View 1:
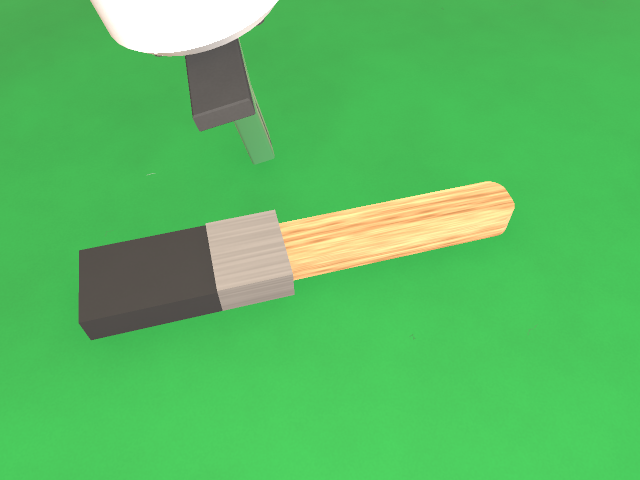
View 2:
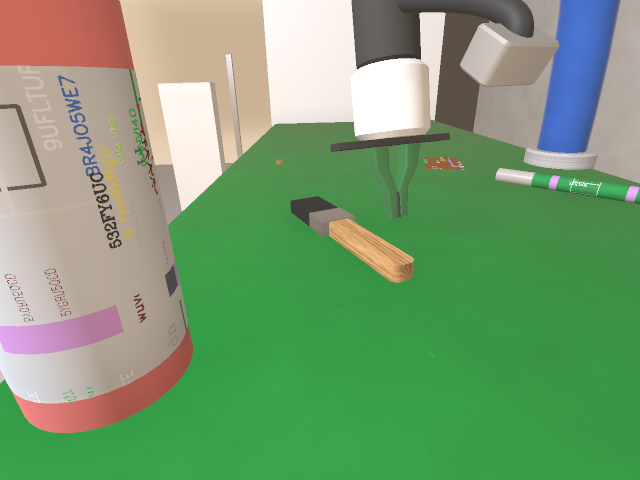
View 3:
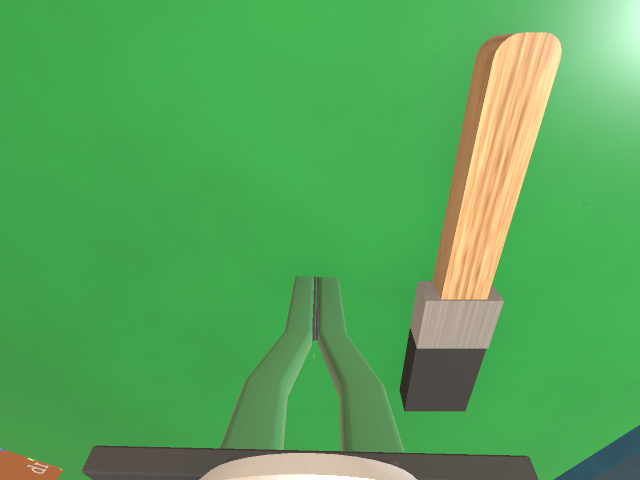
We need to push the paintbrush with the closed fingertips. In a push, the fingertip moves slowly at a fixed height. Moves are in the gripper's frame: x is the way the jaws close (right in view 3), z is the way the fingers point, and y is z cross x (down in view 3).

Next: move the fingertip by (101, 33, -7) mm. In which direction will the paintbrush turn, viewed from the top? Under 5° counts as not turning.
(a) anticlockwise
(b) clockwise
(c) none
a

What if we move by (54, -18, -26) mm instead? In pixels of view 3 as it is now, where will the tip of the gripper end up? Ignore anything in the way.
(488, 314)

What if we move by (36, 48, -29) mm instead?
(396, 411)
